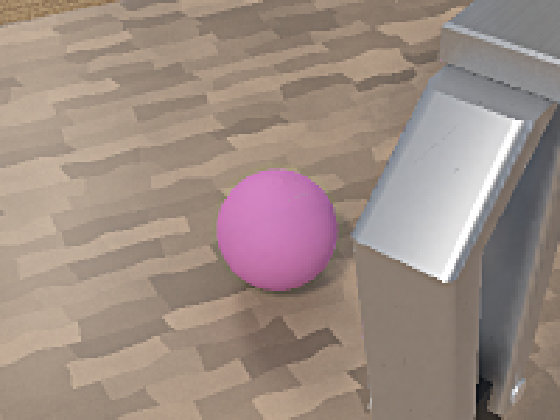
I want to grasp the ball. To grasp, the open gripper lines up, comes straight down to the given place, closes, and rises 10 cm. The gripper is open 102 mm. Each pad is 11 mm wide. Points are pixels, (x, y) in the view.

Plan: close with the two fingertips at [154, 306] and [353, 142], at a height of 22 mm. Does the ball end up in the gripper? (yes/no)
yes
